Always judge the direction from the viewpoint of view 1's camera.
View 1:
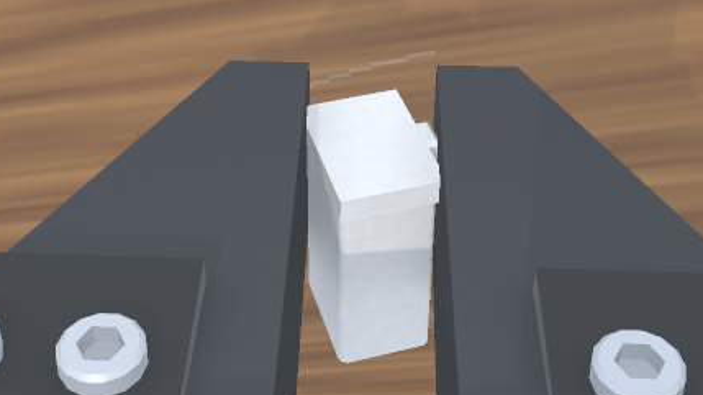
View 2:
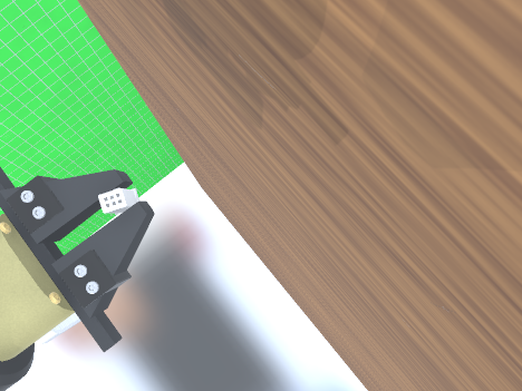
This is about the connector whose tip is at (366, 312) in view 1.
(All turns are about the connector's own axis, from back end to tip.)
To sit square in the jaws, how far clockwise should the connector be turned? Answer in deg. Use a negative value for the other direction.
19
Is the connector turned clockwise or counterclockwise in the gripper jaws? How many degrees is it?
counterclockwise, 19°
